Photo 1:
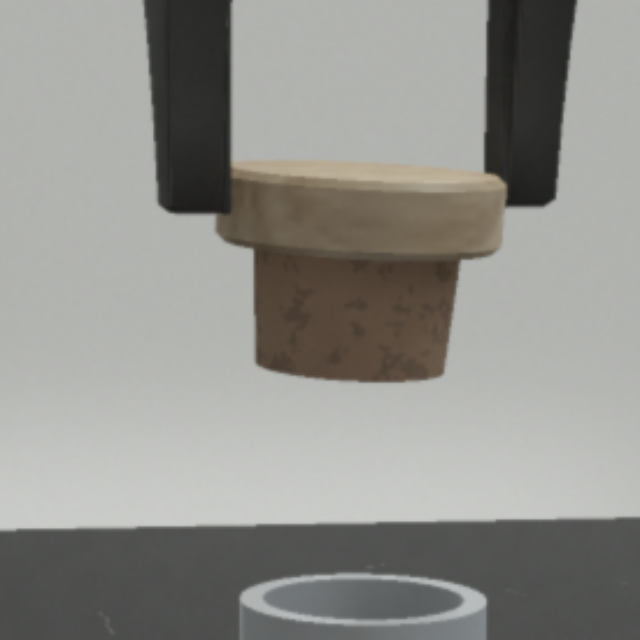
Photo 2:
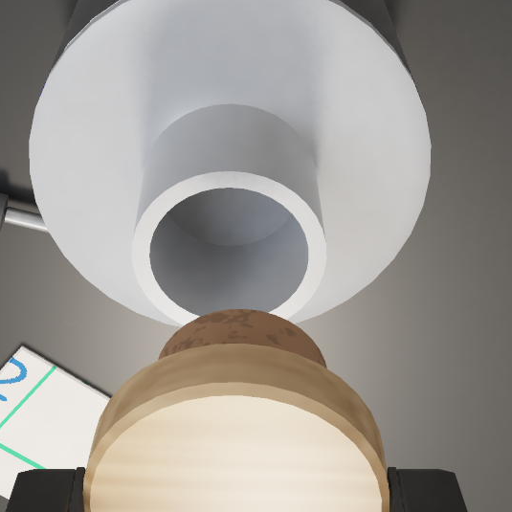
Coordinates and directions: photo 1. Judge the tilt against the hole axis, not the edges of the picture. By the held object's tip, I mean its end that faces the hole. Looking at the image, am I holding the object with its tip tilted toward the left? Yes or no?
Yes

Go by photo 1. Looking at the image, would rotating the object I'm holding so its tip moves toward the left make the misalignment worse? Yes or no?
Yes

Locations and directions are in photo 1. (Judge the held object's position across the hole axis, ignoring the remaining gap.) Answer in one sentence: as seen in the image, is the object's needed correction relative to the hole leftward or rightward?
Its needed correction is rightward.

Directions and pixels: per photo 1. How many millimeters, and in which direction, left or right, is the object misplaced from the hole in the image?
2.1 mm, left

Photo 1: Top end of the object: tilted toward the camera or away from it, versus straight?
Toward

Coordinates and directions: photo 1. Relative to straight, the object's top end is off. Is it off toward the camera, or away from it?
toward

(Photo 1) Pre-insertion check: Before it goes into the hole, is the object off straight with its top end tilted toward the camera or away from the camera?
Its top end is tilted 2° toward the camera.
